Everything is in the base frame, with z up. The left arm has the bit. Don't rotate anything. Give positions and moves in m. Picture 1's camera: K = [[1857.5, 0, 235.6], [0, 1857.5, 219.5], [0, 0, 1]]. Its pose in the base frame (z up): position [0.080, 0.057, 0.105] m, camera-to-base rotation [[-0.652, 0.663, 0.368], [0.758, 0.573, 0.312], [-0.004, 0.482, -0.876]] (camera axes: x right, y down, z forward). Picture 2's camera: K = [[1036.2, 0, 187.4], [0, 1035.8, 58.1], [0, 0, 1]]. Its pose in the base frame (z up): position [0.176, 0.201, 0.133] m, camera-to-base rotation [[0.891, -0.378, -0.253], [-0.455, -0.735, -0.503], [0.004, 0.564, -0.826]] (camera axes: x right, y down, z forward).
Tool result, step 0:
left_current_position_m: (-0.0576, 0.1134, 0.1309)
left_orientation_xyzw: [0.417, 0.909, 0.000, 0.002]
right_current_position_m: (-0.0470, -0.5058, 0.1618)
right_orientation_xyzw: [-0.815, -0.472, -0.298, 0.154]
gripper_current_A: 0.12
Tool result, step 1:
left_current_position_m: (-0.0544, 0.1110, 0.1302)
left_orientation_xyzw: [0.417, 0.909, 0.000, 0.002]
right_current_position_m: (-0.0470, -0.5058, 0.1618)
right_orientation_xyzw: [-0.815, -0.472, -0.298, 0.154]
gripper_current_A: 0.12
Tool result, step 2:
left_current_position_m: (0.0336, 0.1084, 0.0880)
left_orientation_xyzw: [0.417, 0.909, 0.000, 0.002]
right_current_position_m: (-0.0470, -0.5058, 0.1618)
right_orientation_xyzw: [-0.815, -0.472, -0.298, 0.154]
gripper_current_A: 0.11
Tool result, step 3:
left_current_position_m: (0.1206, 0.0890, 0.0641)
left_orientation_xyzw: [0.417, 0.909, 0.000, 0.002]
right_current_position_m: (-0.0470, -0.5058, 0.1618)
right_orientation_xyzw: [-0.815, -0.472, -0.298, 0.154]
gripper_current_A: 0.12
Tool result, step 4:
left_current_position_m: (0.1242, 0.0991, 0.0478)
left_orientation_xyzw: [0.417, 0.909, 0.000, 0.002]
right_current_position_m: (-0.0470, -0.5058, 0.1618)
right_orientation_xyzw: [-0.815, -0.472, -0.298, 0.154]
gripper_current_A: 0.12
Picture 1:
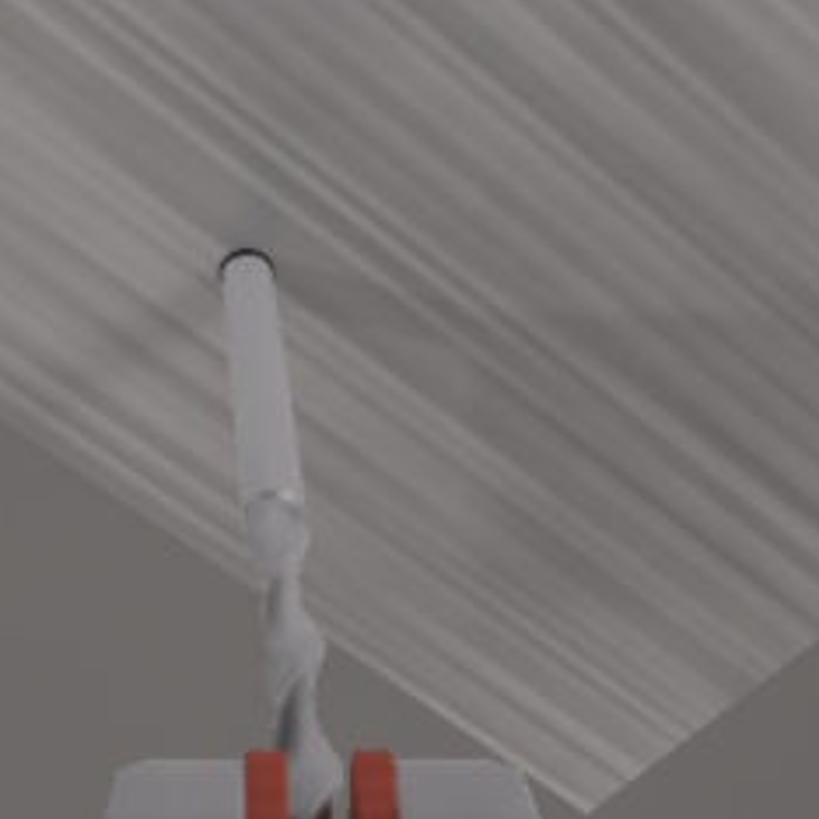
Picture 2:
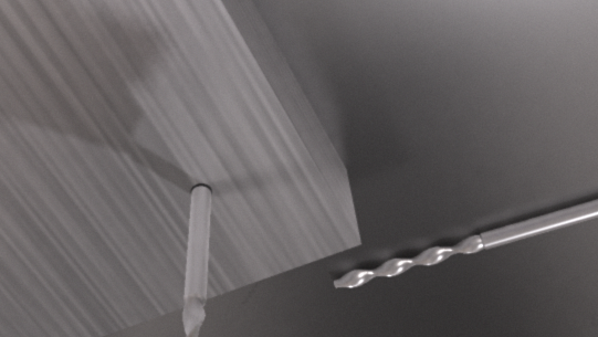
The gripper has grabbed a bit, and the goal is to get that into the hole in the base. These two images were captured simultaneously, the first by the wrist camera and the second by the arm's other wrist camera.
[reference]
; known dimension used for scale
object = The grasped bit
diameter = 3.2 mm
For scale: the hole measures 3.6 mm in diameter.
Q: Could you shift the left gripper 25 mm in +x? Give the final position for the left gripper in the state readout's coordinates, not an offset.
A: (0.1492, 0.0991, 0.0478)
